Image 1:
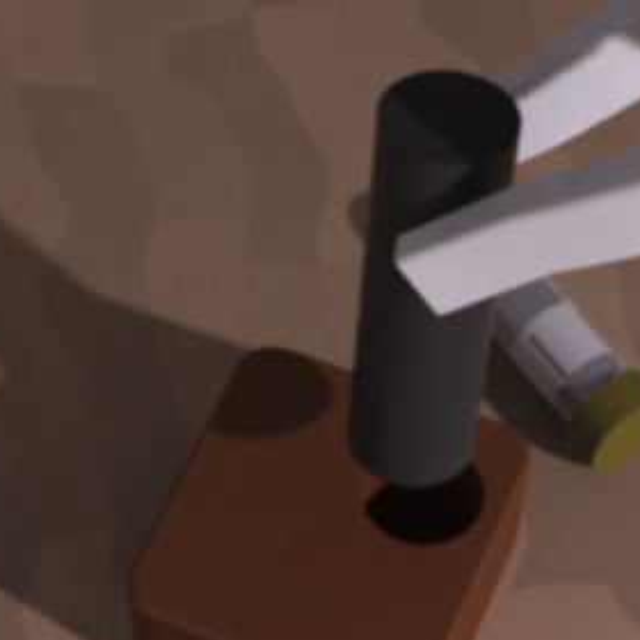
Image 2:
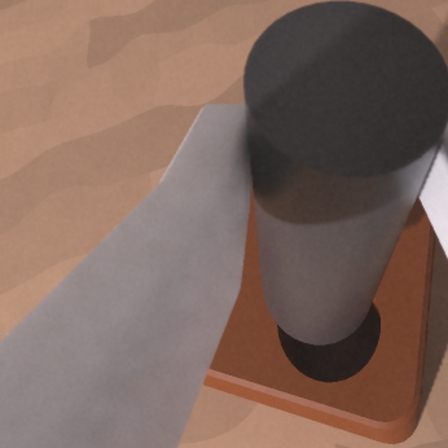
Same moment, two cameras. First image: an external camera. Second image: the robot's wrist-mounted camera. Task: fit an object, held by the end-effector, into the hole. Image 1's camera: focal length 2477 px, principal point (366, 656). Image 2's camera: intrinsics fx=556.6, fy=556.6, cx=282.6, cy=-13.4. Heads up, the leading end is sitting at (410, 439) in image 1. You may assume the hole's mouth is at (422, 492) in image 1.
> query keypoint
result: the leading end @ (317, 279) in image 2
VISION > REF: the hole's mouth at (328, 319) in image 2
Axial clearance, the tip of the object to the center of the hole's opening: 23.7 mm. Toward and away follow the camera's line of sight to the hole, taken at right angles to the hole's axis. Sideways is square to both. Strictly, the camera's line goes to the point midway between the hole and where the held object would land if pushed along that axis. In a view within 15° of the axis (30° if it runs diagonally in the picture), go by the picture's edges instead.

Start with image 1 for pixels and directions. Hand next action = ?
Swing the object's tail end 10 degrees to the near side, pivoting on its leading end. Shift the object 4 mm right. Then push it straight in.

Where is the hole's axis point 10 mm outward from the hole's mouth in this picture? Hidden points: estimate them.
(424, 471)

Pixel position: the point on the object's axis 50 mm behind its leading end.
(428, 291)

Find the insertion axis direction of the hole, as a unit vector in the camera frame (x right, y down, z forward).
[-0.03, 0.48, 0.88]

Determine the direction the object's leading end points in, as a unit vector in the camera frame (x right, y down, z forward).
[-0.07, 0.62, 0.78]

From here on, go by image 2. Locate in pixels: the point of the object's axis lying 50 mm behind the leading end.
(327, 210)

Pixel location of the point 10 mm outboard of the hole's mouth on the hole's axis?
(324, 310)

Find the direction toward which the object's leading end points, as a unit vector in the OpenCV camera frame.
[0.00, 0.69, 0.73]

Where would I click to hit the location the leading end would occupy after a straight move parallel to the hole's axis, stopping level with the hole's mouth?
(327, 303)

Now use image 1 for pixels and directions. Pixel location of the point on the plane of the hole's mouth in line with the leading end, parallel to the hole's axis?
(405, 490)
